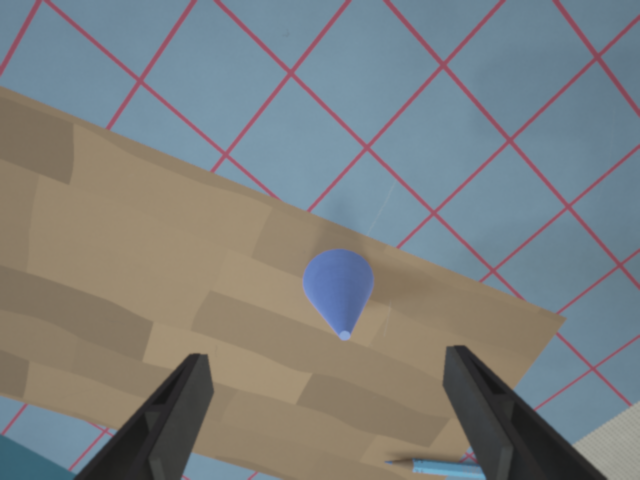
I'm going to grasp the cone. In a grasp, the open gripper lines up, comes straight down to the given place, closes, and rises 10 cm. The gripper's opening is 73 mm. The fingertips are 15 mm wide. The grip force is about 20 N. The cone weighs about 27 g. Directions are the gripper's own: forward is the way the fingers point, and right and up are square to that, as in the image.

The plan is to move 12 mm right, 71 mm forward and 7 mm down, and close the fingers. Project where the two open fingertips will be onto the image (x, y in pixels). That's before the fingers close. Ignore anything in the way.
(276, 286) and (417, 282)

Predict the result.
It slips out as the fingers close.

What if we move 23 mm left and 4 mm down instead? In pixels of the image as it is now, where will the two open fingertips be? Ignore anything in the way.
(142, 386) and (370, 379)

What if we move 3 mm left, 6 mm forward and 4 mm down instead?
(208, 371) and (426, 364)

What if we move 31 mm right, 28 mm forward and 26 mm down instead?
(314, 374) and (490, 369)

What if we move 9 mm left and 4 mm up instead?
(182, 363) and (416, 355)

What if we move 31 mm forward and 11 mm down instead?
(237, 342) and (415, 337)

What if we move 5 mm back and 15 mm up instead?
(199, 341) and (453, 333)
